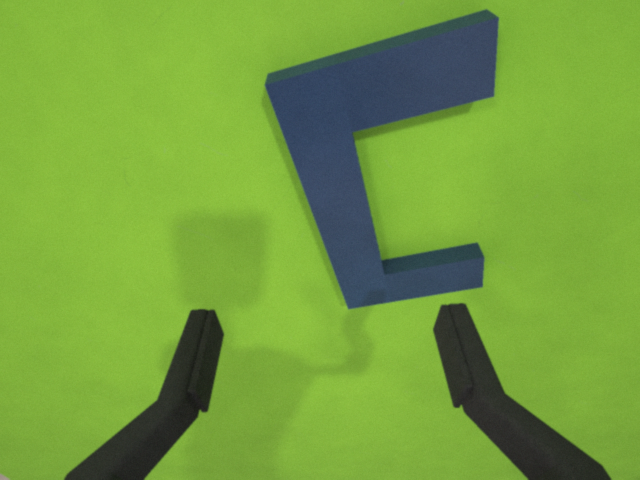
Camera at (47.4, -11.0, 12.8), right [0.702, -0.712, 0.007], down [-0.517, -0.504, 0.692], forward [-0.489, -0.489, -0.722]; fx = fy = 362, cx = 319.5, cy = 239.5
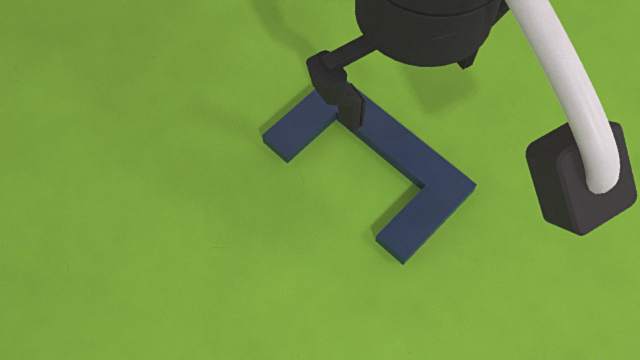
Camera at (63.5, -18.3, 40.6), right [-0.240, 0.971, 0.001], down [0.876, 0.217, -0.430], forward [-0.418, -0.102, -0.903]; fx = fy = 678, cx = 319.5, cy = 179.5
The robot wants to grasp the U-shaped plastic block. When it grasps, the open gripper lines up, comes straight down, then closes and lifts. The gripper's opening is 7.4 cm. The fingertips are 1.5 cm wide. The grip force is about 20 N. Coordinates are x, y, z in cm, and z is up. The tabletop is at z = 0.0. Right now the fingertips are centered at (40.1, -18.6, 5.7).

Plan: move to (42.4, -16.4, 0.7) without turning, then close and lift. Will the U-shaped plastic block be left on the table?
No.

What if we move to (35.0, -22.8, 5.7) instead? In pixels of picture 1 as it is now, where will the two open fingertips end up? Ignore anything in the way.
(233, 400) and (391, 397)

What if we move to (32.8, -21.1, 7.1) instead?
(170, 435) and (334, 432)

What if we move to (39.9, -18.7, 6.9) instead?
(210, 356) and (441, 351)

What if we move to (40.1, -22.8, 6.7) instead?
(308, 386) and (503, 382)

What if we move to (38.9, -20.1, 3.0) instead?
(245, 293) and (416, 289)
